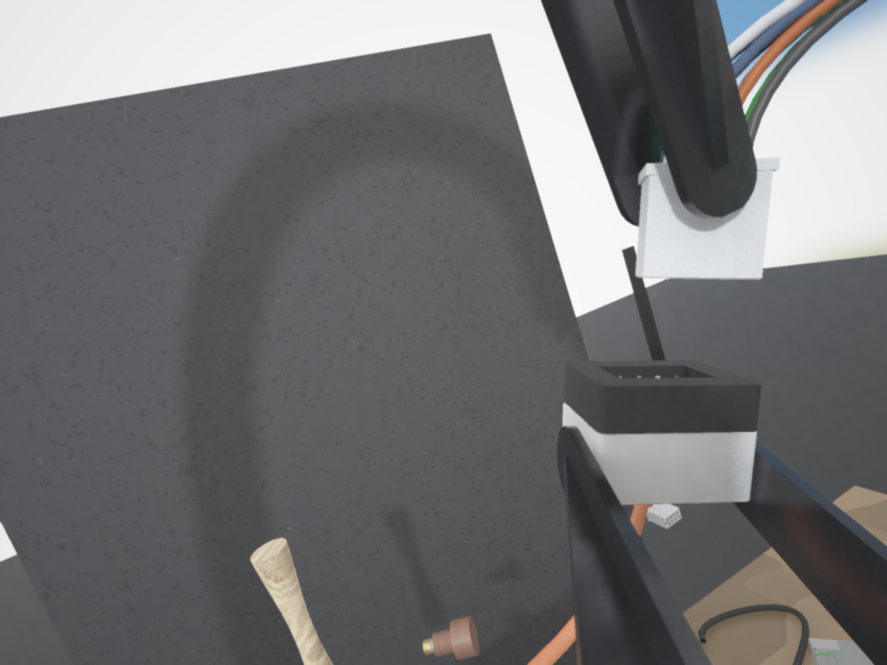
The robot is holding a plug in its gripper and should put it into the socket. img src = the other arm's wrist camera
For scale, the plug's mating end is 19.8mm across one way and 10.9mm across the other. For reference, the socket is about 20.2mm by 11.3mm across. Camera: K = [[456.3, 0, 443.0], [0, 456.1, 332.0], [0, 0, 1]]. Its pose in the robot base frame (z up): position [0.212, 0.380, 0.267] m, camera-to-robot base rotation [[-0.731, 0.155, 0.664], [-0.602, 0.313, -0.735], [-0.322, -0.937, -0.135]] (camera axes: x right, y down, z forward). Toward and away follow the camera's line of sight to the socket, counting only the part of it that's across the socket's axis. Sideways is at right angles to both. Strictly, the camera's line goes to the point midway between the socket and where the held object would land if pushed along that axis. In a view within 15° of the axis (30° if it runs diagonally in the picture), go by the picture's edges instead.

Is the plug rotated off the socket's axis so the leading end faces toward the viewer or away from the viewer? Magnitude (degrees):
0°

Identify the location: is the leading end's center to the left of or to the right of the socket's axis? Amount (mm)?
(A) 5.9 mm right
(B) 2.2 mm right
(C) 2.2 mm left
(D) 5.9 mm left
A

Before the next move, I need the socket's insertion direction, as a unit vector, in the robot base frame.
[0.25, 0.21, -0.95]

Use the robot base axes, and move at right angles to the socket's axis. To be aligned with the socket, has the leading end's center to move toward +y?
no

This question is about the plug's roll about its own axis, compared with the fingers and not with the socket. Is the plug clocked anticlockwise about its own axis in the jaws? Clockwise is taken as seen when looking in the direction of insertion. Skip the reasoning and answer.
no

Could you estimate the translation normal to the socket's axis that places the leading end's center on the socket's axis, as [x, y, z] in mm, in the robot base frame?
[6.1, -1.3, 1.3]

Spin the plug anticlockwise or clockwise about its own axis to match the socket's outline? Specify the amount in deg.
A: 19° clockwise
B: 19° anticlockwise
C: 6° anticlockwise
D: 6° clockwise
B

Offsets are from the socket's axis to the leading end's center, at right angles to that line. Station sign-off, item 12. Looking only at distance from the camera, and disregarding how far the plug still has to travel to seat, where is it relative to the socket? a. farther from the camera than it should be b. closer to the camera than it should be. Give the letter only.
b

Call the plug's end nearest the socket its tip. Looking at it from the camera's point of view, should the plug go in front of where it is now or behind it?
behind

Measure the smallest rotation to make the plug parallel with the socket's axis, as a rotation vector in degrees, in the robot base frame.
[0, 0, 0]

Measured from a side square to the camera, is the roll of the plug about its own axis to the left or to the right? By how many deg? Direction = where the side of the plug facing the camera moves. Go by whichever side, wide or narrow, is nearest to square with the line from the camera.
right, 13°

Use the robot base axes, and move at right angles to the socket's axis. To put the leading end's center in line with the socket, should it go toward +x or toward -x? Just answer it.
+x

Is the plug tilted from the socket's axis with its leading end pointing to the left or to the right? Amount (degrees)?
0°

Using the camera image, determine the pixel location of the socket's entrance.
[653, 371]

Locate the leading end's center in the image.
[693, 278]

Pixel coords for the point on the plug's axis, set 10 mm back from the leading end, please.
[697, 226]

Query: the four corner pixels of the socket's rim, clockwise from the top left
[597, 366], [684, 365], [716, 377], [618, 378]

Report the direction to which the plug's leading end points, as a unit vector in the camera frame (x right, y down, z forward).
[-0.01, 0.99, 0.14]

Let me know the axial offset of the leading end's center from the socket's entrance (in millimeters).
20.0 mm

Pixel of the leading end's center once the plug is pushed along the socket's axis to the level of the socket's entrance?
[685, 377]

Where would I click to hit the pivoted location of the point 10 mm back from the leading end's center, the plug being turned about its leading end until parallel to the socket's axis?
[697, 226]

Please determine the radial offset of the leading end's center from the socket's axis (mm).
6.4 mm
